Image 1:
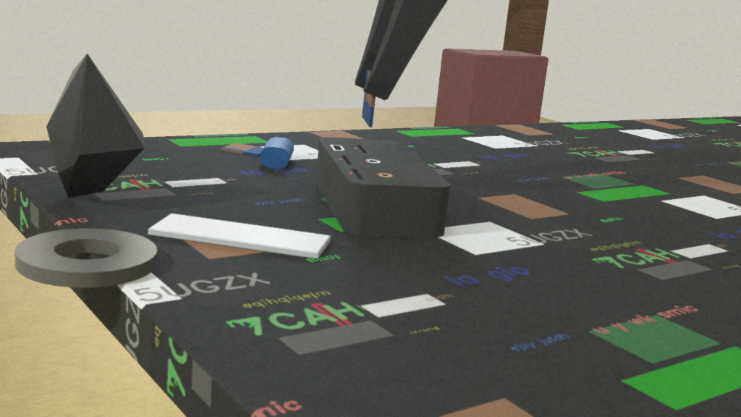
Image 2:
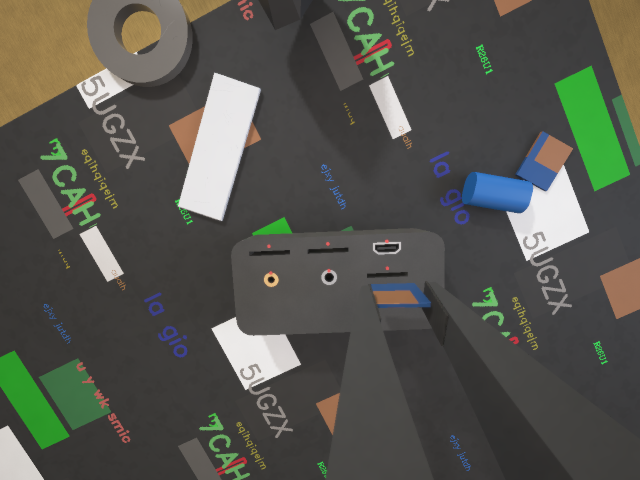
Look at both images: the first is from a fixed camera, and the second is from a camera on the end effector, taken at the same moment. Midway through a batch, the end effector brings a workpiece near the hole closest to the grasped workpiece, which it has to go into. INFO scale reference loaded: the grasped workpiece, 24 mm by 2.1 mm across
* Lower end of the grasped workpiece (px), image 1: [366, 122]
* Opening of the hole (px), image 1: [362, 149]
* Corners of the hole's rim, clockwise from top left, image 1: [356, 144], [360, 145], [367, 153], [363, 153]
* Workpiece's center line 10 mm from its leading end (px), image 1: [368, 107]
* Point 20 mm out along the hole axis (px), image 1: [364, 119]
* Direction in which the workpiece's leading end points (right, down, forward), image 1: [-0.11, 0.93, 0.36]
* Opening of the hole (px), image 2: [387, 275]
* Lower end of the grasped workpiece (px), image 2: [391, 285]
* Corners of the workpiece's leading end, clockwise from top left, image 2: [369, 284], [414, 282], [414, 286], [369, 287]
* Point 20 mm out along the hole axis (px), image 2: [395, 283]
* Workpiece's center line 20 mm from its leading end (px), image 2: [397, 296]
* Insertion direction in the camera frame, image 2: [0.01, -0.12, 0.99]
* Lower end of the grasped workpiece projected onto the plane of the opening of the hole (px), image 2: [384, 277]
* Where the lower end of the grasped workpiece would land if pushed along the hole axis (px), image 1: [364, 149]
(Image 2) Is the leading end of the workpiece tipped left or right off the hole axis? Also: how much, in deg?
Right, 6 deg
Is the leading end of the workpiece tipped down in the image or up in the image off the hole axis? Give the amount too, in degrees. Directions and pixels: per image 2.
0 deg
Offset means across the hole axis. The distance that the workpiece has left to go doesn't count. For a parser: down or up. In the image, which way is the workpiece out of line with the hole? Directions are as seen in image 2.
down
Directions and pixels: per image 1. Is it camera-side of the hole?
Yes.
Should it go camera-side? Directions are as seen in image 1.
No.
